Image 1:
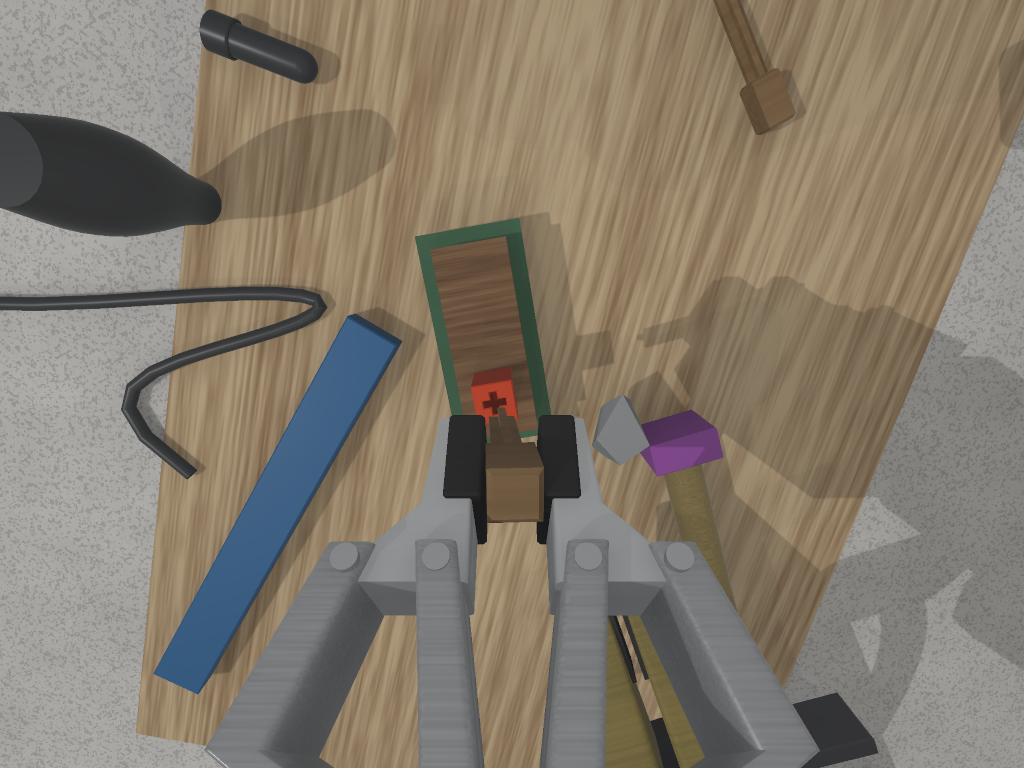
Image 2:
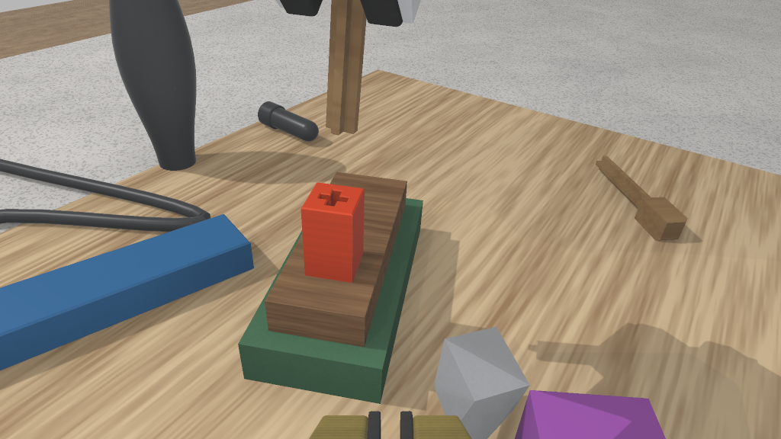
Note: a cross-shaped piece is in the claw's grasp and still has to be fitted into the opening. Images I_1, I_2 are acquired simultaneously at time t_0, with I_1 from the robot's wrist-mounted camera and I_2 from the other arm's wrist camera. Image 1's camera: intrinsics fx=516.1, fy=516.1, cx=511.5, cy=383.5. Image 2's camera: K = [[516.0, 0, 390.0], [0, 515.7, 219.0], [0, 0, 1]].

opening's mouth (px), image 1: [494, 403]
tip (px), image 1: [501, 419]
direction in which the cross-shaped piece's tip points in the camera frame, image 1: [-0.06, -0.17, 0.98]
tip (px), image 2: [341, 129]
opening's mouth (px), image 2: [333, 197]
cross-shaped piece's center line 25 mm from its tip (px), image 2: [348, 19]
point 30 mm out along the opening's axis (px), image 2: [331, 84]
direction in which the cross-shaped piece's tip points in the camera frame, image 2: [-0.11, 0.84, 0.53]
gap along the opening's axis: 19.3 mm
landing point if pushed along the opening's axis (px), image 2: [342, 198]
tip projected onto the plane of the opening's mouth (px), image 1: [501, 402]
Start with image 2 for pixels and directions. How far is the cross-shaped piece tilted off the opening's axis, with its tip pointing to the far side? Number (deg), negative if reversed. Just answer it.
-1
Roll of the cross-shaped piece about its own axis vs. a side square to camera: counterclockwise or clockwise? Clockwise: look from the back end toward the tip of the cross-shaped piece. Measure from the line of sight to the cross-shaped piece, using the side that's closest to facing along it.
clockwise
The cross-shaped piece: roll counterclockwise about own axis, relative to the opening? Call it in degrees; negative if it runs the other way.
-10
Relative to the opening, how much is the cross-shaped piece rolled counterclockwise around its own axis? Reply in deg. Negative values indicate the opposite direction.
-10
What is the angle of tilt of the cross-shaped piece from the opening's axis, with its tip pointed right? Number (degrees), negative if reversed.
-4
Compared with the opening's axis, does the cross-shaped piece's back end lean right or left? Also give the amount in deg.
right, 4°
